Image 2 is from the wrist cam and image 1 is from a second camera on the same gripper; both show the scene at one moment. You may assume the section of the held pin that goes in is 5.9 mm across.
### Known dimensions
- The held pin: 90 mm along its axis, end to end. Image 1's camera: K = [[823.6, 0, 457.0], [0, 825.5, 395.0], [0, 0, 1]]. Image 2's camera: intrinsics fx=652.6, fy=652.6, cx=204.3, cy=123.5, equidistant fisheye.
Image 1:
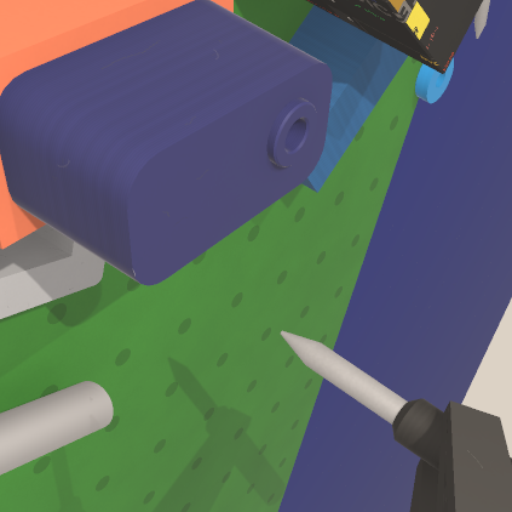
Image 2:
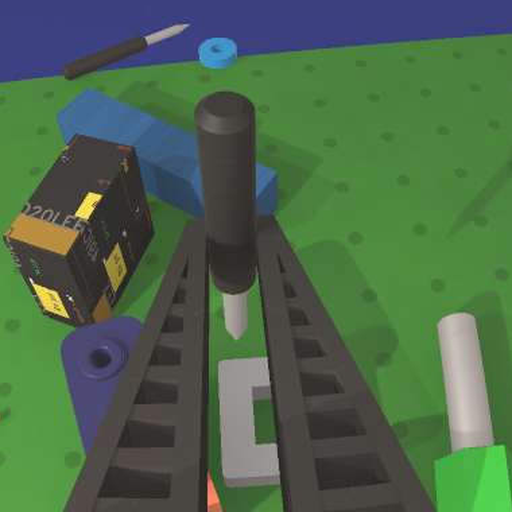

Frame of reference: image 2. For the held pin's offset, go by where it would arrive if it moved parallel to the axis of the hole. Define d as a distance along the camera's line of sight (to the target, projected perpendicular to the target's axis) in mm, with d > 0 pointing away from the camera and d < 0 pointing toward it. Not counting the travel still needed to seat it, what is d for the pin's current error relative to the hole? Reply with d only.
-12
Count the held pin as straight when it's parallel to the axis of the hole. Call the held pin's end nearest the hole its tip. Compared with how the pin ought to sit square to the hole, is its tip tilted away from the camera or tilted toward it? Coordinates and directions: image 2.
Away from the camera
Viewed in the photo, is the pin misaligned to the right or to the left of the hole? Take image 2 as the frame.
Right
